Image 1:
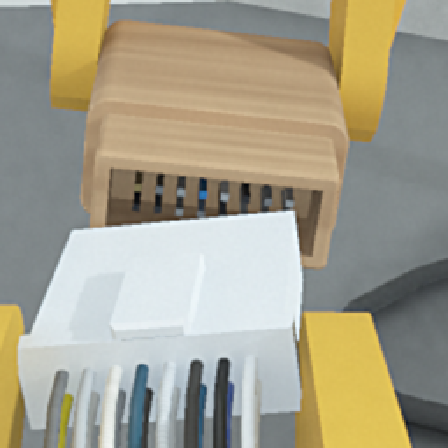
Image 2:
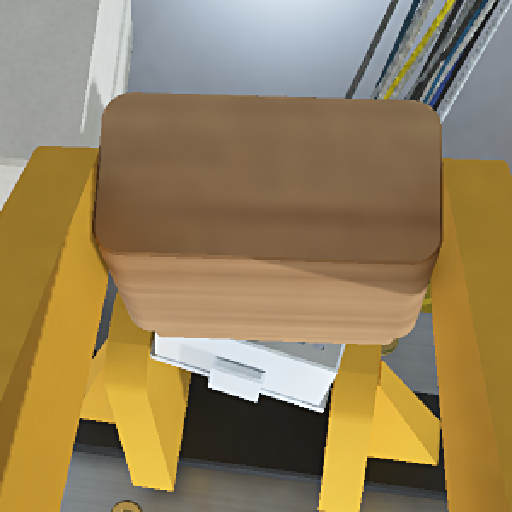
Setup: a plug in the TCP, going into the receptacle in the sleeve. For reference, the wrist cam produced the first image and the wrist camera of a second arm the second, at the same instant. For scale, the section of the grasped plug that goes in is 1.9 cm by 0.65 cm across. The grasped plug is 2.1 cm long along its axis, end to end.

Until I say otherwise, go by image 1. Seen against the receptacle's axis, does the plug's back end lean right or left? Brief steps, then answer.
Leading end at [187, 253]
20 mm back along its center line: [159, 374]
If it were straight, that would be at [182, 376]
The difference has a component of 23.1 px left
At about 13.64 px/mm, that's 23.1 / 13.64 = 1.7 mm
Its back end leans asin(1.7 / 20) = 5° that way, so its leading end points right
Answer: Left
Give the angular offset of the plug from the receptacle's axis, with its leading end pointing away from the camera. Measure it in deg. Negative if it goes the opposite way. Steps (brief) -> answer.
Leading end at [187, 253]
20 mm back along its center line: [159, 374]
If it were straight, that would be at [182, 376]
The difference has a component of 1.4 px toward the camera
At about 11.65 px/mm, that's 1.4 / 11.65 = 0.1 mm
Its back end leans asin(0.1 / 20) = 0° that way
Answer: 0
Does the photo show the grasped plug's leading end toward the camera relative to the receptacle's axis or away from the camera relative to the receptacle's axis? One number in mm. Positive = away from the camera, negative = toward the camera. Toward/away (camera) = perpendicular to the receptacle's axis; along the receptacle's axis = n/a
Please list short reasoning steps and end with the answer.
Image 1: leading end at [187, 253], receptacle at [212, 213]
Image 2: leading end at [255, 313], receptacle at [275, 291]
Let g be the gap along the axis, d the offset away from image 1's camera, and s the offset to the right in image 1
s ≈ -2.1 mm
In image 1 it looks 3.5 mm out along the axis: 0.43 g + 0.9 d + 0.02 s = 3.5
In image 2 it looks 2.0 mm out along the axis: 0.25 g - 0.95 d + 0.17 s = 2.0
Solving: g = 8.7 mm, d = -0.2 mm
Answer: -0.2
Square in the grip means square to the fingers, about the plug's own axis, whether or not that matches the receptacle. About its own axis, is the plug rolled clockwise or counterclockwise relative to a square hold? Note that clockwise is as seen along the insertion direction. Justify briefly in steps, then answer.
Across its leading end, its midline runs from [79, 263] to [298, 243]
Square in the fingers, that would run from [77, 246] to [299, 260]
So it's rolled about 9° counterclockwise
Answer: Counterclockwise
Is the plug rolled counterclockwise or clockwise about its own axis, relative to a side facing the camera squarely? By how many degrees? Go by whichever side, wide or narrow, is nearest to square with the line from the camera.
20 deg counterclockwise
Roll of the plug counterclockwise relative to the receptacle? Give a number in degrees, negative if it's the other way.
15
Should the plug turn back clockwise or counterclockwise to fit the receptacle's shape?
clockwise
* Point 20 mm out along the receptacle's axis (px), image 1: [211, 321]
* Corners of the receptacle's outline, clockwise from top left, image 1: [110, 167], [323, 190], [312, 256], [104, 234]
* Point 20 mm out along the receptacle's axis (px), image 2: [277, 338]
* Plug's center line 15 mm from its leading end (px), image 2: [247, 344]
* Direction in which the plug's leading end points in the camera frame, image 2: [0.07, -0.38, -0.92]
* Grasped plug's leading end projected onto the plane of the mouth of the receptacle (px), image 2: [252, 291]
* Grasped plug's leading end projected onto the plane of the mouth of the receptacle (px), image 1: [189, 210]
